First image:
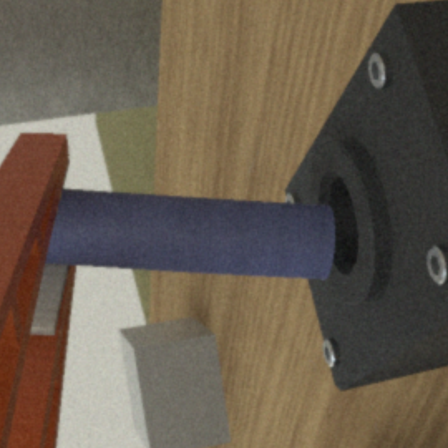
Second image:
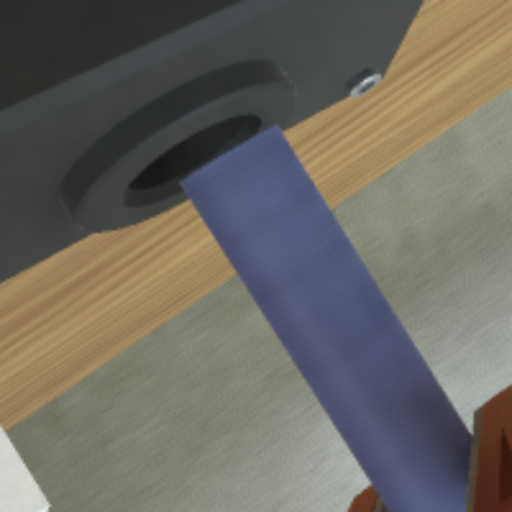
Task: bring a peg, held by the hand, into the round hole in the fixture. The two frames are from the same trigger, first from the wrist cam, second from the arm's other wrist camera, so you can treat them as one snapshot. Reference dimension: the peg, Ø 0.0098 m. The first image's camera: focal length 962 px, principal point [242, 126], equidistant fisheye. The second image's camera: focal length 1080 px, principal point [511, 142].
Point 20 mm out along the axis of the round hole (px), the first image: [188, 247]
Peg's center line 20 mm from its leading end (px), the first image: [174, 233]
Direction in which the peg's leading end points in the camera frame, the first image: [0.99, 0.07, 0.13]
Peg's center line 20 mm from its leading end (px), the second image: [348, 342]
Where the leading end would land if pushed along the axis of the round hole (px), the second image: [220, 141]
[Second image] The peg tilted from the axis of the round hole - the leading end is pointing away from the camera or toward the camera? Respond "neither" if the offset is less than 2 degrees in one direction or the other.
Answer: Toward
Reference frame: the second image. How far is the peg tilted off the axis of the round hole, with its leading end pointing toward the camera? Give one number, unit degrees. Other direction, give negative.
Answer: 14
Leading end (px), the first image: [326, 242]
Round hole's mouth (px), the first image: [337, 222]
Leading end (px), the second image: [228, 153]
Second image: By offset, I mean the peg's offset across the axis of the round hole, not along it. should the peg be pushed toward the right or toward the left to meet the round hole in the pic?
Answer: toward the left
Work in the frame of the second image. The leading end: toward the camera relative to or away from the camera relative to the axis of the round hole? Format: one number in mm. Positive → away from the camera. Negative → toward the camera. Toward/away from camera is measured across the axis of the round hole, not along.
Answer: -0.9
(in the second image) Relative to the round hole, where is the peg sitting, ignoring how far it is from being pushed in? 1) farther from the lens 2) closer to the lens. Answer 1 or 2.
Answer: 2
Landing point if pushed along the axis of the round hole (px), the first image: [335, 240]
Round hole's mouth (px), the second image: [193, 161]
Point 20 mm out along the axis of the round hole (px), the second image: [319, 348]
